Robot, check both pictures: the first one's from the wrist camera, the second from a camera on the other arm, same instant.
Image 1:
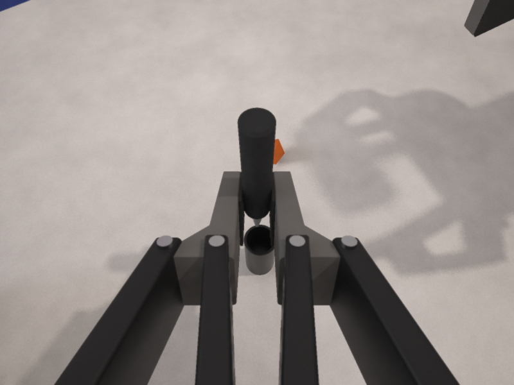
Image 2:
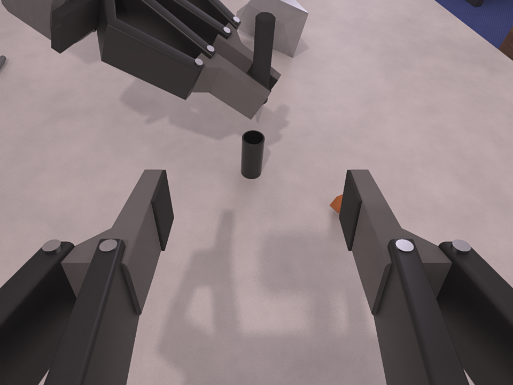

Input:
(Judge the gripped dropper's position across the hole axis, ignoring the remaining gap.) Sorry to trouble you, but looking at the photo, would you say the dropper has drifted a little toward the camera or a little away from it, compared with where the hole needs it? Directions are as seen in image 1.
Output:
away
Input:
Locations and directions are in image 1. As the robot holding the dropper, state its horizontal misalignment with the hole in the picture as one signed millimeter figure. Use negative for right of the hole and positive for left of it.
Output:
+2 mm
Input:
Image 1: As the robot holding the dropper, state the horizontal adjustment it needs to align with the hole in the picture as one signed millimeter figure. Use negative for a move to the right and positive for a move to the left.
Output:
-2 mm
